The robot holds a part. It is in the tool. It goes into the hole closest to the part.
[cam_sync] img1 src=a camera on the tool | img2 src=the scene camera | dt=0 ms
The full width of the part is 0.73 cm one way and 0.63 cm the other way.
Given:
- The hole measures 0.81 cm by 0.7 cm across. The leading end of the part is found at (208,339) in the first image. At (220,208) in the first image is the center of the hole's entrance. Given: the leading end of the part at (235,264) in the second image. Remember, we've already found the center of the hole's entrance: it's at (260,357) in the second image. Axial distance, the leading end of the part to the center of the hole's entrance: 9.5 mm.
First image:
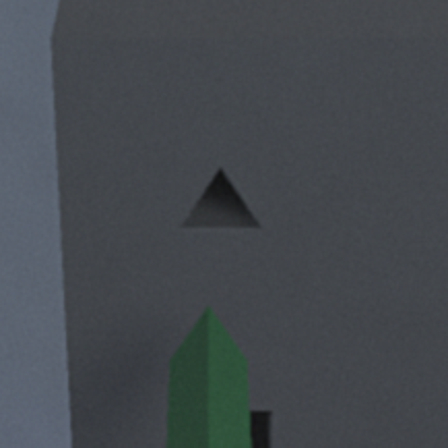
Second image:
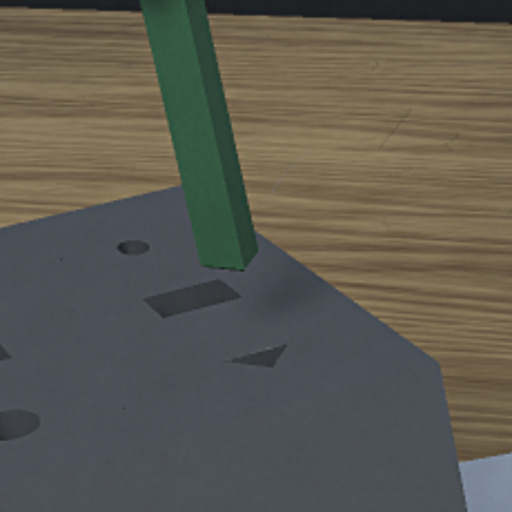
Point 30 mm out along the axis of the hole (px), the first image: (223,441)
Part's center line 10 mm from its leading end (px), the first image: (208,418)
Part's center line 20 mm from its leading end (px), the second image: (199,102)
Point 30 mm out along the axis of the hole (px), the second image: (206,111)
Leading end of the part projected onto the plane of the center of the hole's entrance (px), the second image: (251,338)
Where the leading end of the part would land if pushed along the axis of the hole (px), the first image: (208,273)
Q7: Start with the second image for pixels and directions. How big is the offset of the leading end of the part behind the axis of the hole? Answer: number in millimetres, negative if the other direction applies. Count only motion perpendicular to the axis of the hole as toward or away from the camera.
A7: 8
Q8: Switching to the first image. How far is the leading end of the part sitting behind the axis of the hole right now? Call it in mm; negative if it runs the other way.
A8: 8
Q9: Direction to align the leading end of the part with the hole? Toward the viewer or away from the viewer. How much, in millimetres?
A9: Toward, 8 mm
